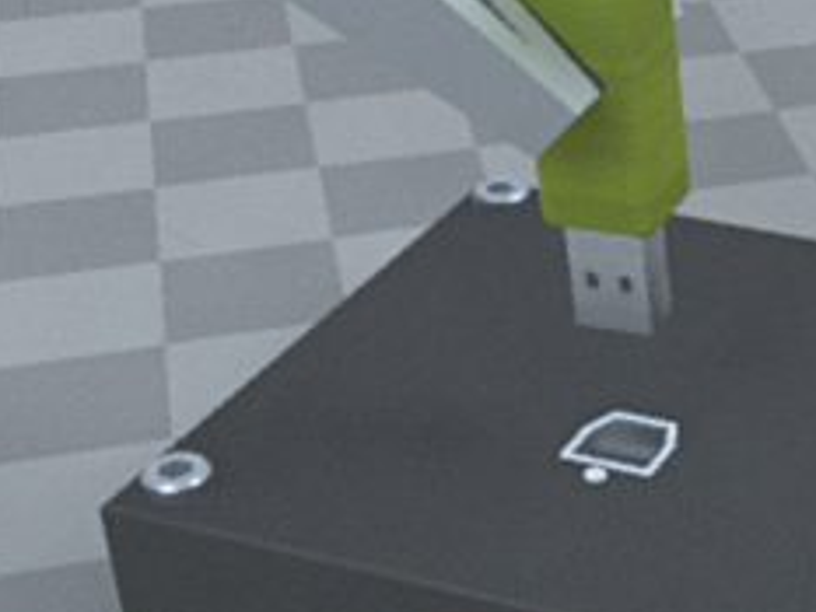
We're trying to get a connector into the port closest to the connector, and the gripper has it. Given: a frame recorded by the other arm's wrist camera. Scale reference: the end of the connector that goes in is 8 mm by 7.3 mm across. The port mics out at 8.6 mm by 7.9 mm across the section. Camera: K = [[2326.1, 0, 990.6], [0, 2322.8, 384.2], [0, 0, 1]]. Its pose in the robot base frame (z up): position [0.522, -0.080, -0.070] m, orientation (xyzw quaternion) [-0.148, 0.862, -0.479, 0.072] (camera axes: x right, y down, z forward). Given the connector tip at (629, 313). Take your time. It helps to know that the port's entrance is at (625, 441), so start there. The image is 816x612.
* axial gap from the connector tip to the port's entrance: 15.6 mm

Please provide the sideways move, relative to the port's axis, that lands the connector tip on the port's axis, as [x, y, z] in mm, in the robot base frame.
[1.6, 0.1, 0.0]
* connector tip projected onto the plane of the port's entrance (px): (639, 444)

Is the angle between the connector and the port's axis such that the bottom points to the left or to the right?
right

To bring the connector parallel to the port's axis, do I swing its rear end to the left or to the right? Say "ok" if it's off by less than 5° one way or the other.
ok

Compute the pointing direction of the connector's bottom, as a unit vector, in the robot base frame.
[-0.03, -0.02, -1.00]

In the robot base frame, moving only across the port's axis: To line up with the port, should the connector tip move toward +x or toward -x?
+x
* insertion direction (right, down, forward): [-0.02, 0.85, 0.53]
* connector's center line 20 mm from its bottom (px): (609, 133)
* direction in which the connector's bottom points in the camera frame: [0.01, 0.84, 0.54]

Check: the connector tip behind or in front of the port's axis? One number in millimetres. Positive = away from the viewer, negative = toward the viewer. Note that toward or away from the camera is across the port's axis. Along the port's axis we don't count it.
-0.6

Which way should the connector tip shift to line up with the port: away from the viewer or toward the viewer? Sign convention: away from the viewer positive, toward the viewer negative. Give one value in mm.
0.6

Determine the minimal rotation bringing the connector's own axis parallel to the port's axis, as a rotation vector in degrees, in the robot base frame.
[1, -1, 0]
